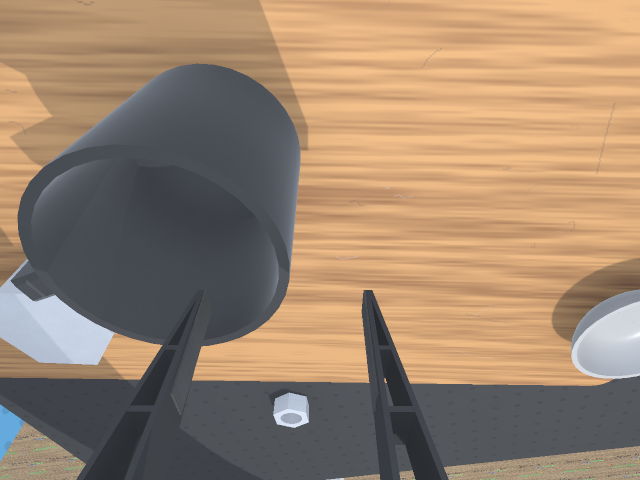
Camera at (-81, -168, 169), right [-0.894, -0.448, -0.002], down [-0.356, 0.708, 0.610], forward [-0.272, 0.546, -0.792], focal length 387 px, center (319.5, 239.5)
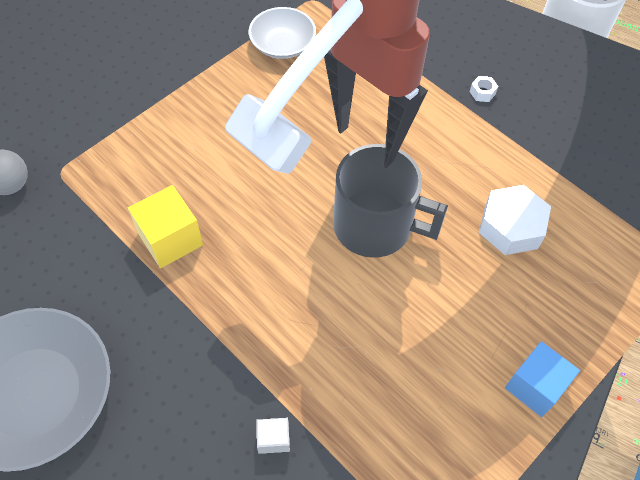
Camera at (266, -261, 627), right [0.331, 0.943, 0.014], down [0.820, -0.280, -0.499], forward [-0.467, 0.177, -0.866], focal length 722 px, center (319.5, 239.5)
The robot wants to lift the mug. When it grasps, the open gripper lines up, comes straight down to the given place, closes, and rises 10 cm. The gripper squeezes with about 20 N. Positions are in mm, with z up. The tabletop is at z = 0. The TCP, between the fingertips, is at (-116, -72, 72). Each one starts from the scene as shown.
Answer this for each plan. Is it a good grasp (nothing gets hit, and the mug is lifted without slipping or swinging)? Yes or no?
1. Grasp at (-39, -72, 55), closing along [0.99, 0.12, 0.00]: Yes
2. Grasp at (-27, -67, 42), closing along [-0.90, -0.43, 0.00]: Yes
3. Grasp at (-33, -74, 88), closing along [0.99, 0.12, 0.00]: No
